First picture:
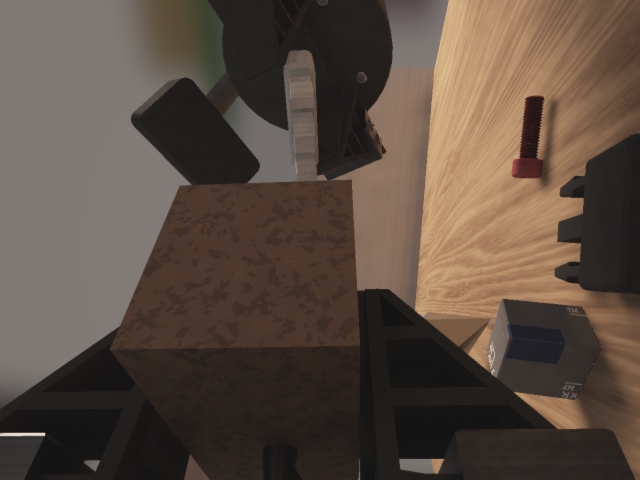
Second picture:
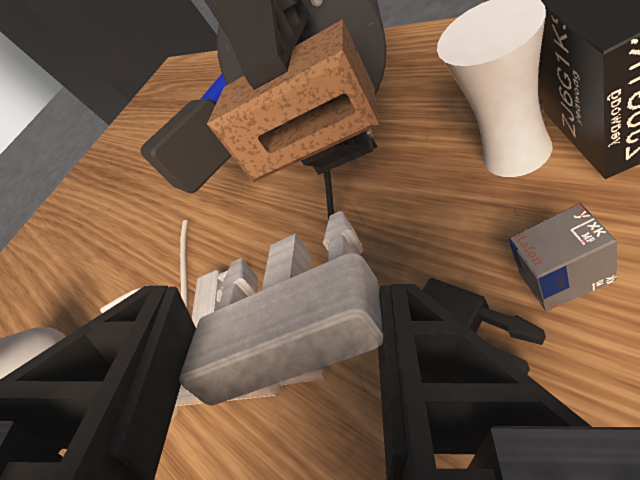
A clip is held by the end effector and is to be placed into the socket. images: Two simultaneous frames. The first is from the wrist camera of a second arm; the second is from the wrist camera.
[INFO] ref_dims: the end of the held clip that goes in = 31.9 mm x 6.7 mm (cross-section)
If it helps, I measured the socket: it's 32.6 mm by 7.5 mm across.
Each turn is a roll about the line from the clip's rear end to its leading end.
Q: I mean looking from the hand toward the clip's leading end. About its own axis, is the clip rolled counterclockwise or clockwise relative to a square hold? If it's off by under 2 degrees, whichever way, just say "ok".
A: counterclockwise
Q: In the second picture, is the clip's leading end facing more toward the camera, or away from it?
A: away
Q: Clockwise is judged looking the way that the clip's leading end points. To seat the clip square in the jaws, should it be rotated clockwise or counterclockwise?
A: clockwise
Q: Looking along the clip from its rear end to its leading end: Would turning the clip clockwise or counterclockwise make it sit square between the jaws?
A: clockwise
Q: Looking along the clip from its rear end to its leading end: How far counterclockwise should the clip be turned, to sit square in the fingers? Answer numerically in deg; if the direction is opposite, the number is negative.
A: -27.7
